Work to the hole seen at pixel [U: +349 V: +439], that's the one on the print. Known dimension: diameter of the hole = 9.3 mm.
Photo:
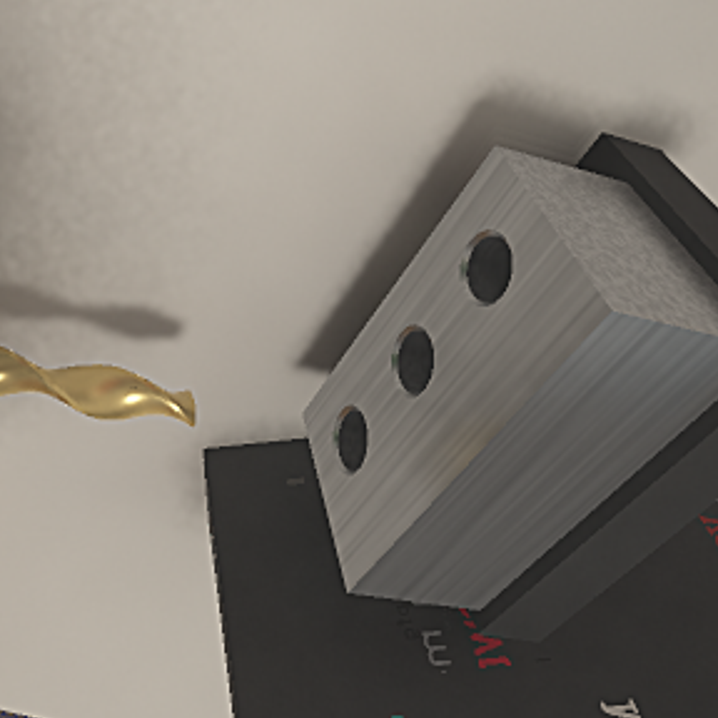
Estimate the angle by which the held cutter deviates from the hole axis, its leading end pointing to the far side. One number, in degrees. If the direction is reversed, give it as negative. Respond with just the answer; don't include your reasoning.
-2
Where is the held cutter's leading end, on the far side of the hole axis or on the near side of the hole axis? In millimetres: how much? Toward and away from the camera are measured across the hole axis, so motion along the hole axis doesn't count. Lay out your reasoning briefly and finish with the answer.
Leading end at (190, 408), hole at (349, 439)
Gap along the axis ≈ 23.9 mm
Pushed straight in, it lands at (317, 431)
Its miss has a component of 32.7 px to the far side
Scale that way ≈ 3.1 px/mm
Offset = 32.7 / 3.1 = 10.5 mm
=> Far side, 10.5 mm
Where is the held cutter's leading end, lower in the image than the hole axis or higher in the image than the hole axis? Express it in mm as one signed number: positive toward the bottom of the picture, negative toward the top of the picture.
-0.4
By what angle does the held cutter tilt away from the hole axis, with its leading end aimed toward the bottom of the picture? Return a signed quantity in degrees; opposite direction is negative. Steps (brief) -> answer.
Leading end at (190, 408)
30 mm back along its center line: (14, 375)
If it were straight, that would be at (15, 376)
The difference has a component of 0.8 px toward the top of the picture
At about 6.66 px/mm, that's 0.8 / 6.66 = 0.1 mm
Its tail end leans asin(0.1 / 30) = 0° that way
=> 0
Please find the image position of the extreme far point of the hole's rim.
(334, 436)
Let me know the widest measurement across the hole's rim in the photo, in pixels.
62 px
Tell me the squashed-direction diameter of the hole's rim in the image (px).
31 px
